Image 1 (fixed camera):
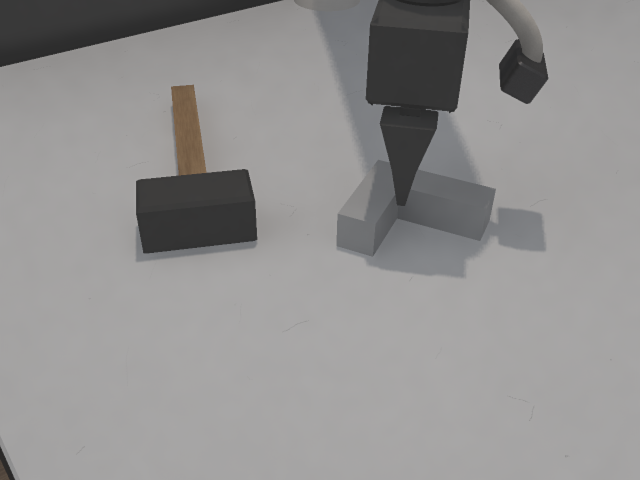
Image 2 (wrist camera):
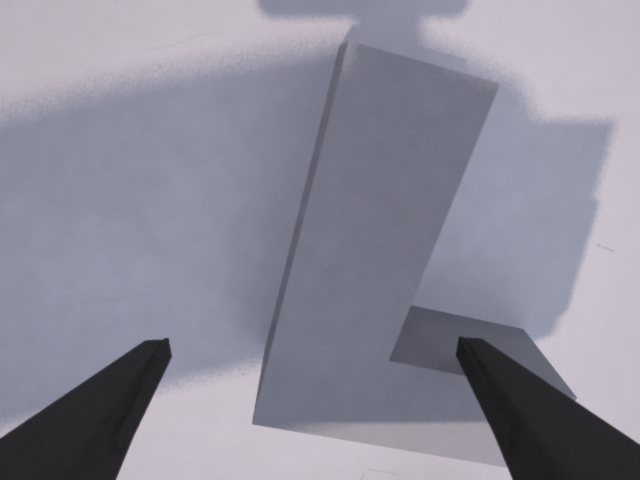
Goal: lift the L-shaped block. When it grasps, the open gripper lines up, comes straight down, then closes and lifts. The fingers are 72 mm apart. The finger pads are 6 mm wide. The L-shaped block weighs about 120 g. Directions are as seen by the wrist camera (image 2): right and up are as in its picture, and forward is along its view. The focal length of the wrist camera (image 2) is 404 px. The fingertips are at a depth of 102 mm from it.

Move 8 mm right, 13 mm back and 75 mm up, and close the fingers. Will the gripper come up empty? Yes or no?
Yes
